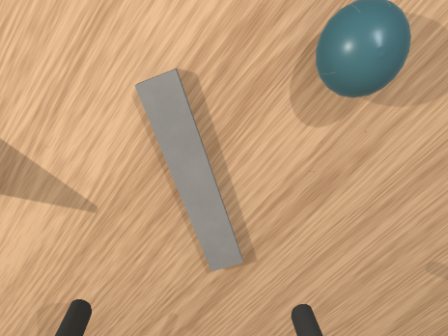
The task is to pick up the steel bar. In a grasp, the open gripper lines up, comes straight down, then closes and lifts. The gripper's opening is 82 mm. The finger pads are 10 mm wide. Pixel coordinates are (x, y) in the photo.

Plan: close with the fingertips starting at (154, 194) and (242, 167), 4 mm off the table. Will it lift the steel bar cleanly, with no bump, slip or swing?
Yes
